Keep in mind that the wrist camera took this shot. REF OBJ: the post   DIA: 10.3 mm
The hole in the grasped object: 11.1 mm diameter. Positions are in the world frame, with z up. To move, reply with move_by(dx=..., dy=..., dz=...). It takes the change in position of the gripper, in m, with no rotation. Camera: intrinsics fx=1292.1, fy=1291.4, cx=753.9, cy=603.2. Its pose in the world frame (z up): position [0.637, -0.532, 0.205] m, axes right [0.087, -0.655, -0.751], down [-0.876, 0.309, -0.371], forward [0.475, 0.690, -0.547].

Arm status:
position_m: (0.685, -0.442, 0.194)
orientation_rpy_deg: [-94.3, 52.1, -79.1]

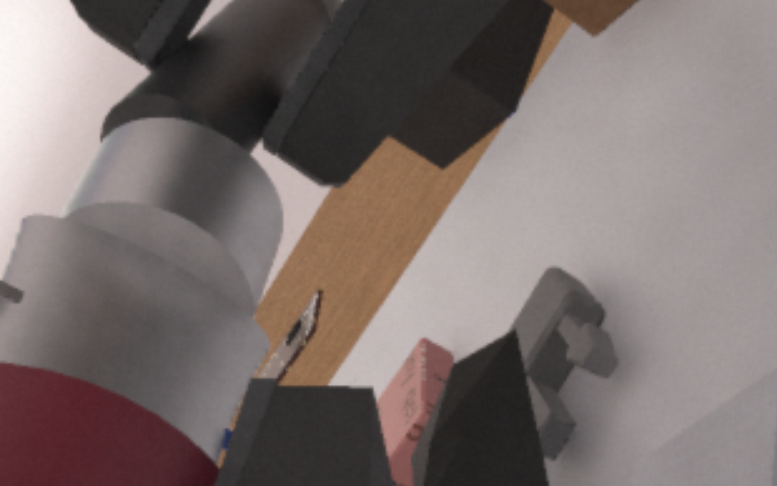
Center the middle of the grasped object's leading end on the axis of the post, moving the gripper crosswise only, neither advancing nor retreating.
move_by(dx=0.001, dy=0.000, dz=0.004)
